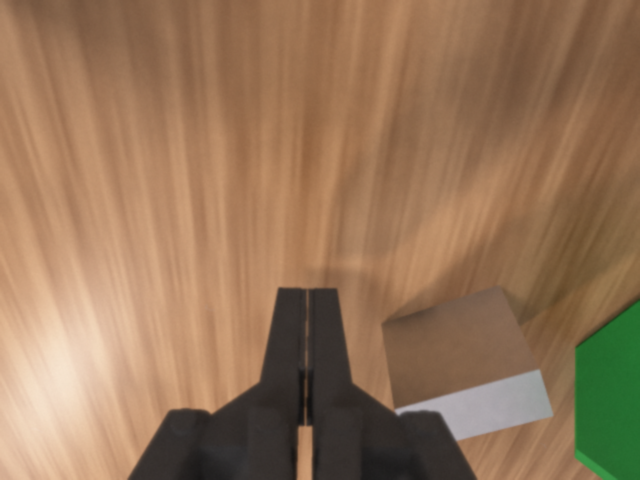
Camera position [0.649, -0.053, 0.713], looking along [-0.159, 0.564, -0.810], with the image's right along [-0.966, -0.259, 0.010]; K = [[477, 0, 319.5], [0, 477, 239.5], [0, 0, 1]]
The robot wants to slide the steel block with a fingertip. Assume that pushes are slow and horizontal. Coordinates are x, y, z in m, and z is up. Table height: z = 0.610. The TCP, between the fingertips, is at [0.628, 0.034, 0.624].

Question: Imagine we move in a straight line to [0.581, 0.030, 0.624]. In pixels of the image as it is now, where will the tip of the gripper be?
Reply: [480, 338]

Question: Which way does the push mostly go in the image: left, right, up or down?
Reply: right

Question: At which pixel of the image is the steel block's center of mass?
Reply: [460, 365]

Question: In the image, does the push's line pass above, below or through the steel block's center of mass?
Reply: Above it

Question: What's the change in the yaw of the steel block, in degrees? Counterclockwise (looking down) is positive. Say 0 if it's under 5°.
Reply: -14

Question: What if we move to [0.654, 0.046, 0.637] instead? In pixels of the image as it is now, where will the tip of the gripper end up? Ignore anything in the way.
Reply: [192, 369]

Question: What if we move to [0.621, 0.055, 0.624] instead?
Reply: [315, 371]

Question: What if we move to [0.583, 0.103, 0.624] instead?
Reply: [383, 473]

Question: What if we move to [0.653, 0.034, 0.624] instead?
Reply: [211, 300]

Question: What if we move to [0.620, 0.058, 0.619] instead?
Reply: [314, 363]
